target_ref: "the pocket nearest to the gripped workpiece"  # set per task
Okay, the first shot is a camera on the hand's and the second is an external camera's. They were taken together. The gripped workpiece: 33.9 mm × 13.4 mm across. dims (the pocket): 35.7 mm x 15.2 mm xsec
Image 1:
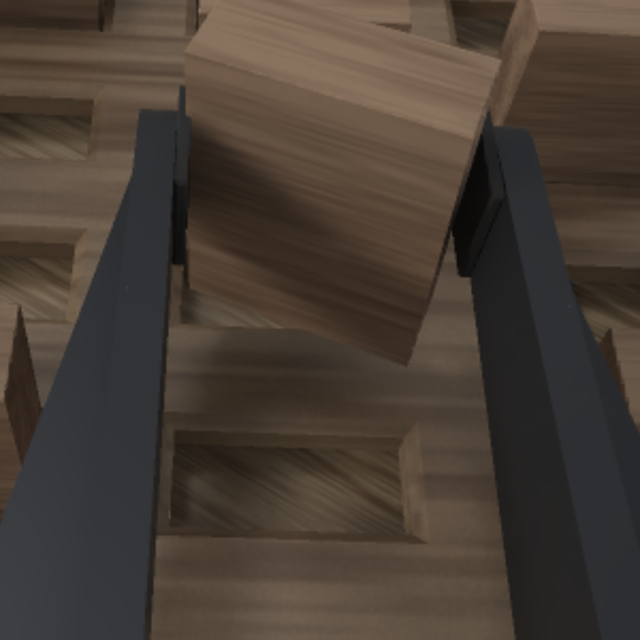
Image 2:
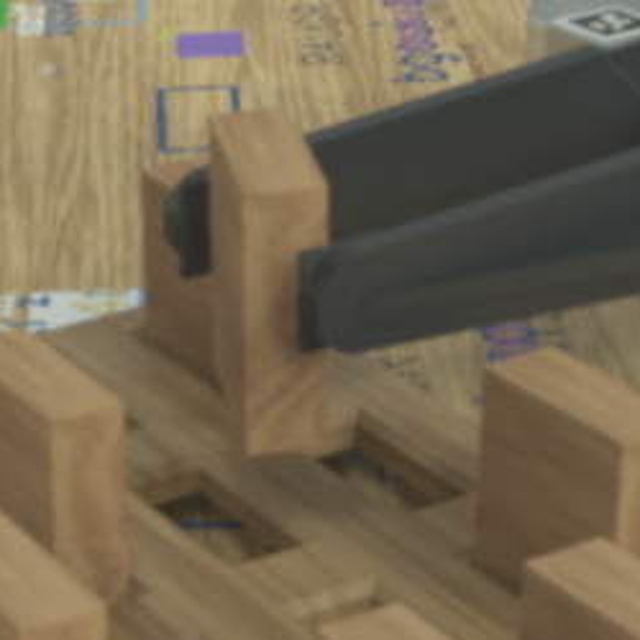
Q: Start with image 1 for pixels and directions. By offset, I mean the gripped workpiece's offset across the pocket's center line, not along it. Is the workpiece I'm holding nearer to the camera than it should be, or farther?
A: It's nearer than it should be.
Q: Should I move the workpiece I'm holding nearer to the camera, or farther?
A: I should move it farther.
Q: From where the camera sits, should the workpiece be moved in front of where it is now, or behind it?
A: behind
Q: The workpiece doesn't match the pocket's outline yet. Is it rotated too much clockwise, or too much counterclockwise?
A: It's rotated too much clockwise.
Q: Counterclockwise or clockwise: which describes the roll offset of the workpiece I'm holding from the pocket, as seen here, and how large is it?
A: Clockwise, 22°.
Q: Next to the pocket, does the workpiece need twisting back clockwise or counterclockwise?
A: counterclockwise
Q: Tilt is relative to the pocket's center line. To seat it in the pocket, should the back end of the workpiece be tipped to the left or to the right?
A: right
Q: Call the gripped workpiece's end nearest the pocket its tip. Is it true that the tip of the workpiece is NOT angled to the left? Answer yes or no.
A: yes
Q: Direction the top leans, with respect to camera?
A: Away from the camera.
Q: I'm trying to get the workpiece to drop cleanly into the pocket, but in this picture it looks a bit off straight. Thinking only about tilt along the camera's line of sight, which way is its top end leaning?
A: Away from the camera
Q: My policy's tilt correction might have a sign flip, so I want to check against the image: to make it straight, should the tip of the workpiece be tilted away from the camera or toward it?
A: The tip should be tilted away from the camera.
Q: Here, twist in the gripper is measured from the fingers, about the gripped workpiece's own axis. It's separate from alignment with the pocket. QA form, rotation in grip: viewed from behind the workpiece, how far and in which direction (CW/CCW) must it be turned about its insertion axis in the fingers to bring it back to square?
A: 22° CCW
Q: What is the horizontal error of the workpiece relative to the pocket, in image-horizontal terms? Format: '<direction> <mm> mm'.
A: right 3.9 mm
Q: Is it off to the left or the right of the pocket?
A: right
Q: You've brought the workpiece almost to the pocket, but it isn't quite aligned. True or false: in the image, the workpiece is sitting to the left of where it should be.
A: False
